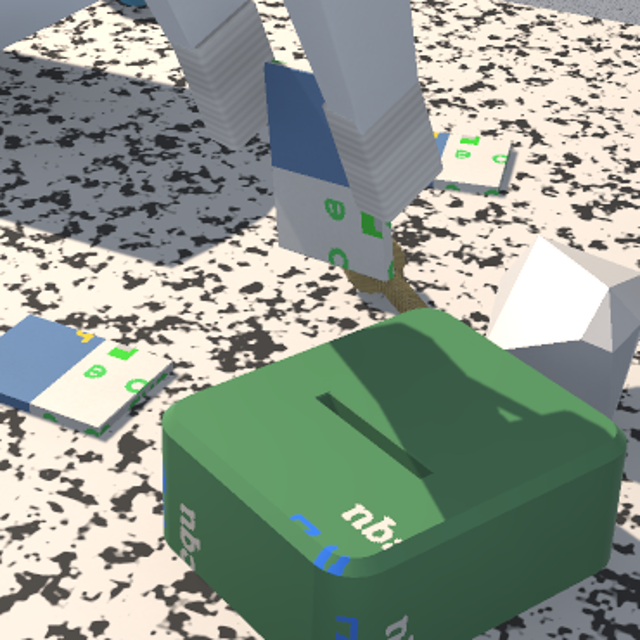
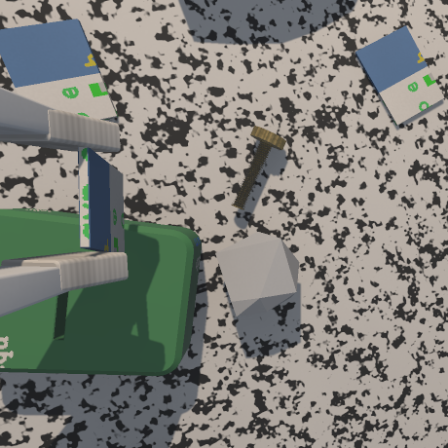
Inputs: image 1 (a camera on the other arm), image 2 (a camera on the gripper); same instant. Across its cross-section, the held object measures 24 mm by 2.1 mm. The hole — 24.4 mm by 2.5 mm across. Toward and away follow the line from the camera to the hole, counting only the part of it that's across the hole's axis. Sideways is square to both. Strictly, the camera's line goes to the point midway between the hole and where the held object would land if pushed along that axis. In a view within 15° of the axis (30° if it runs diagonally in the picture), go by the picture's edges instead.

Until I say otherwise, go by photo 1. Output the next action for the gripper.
Tilt the held object's back end 6° right and 6° closer to the camera, pivoting on its leading end. Twist it 8° clockwise, as seen from its back end. Shift the held object 7.3 mm right and 31.7 mm closer to the camera. Then push it straight in.
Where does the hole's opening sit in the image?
(373, 433)
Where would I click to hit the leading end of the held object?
(334, 262)
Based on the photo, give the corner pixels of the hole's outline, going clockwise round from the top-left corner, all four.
(316, 397), (329, 392), (433, 471), (420, 477)
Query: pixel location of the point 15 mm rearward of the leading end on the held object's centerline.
(328, 175)
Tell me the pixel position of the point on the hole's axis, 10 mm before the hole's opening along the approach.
(376, 377)
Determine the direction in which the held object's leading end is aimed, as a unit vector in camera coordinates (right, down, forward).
[0.08, 0.92, 0.39]
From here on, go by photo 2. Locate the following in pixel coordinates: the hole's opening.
(62, 300)
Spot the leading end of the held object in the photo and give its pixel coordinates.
(119, 214)
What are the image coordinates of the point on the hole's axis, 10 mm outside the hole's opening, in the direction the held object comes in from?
(49, 306)
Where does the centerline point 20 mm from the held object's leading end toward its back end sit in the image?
(99, 204)
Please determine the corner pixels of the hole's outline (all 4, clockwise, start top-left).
(61, 260), (71, 261), (63, 340), (53, 339)
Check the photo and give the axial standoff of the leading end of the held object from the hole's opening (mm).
10.7
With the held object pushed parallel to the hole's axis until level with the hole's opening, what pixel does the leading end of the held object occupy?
(129, 214)
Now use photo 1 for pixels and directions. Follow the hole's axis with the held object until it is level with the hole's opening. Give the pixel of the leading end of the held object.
(332, 318)
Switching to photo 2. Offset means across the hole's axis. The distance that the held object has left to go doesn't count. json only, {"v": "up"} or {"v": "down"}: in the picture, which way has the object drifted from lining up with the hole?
{"v": "up"}
